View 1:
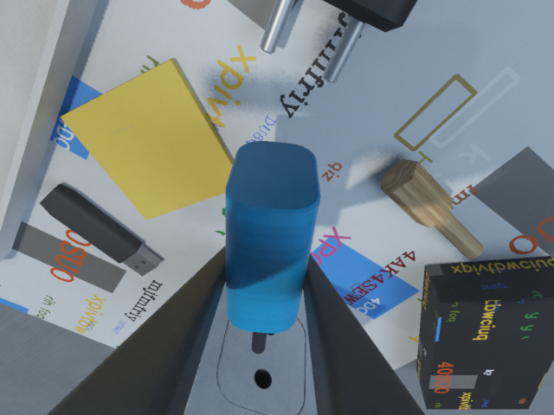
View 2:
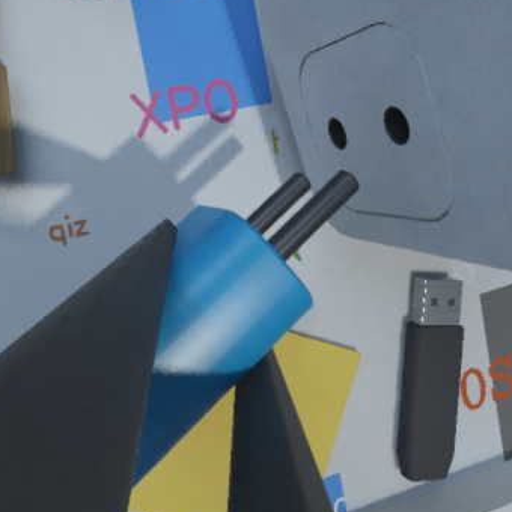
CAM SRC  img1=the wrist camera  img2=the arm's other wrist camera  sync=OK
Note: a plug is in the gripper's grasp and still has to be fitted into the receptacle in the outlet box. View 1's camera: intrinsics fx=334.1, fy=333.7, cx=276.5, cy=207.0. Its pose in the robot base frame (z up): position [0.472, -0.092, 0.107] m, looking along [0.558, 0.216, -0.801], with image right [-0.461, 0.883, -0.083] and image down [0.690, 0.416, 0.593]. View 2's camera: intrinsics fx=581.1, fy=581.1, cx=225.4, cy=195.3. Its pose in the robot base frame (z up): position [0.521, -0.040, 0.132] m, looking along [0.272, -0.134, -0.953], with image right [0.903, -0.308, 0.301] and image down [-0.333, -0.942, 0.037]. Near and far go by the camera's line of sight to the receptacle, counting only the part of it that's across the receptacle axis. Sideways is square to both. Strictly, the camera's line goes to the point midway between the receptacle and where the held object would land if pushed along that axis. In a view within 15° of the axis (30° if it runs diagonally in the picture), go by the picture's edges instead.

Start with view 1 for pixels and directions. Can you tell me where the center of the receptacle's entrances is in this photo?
(266, 351)

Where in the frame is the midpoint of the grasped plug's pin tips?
(260, 322)

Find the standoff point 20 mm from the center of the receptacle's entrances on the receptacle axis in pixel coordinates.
(294, 322)

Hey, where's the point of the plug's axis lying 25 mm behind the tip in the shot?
(265, 271)

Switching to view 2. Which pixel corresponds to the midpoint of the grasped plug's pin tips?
(325, 178)

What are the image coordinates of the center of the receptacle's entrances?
(364, 130)

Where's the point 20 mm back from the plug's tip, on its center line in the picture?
(244, 256)

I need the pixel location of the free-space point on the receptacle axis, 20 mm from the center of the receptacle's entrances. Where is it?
(260, 167)

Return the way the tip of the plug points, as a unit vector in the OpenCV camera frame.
[0.72, -0.67, 0.18]

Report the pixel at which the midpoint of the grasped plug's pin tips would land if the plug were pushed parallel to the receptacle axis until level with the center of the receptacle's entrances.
(359, 165)

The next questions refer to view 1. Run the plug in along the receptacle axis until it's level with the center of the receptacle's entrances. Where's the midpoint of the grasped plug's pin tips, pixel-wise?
(251, 332)

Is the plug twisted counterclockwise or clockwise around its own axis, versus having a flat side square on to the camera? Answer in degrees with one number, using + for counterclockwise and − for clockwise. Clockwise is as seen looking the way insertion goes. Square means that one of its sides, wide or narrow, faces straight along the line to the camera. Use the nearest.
0

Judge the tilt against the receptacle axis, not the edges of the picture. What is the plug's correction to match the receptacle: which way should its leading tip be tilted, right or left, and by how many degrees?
Left, 20 degrees

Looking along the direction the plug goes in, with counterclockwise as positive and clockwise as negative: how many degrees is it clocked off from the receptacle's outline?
2°

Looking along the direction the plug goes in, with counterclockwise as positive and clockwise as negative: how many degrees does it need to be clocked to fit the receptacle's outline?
-2°

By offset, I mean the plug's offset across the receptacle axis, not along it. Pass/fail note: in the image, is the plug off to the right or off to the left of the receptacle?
Off to the left

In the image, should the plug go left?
No

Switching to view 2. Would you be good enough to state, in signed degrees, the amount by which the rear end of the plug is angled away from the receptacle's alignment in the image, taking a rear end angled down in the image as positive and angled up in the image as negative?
+22°

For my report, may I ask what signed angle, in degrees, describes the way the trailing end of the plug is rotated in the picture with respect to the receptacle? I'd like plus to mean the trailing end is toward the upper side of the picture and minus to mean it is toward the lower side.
-22°
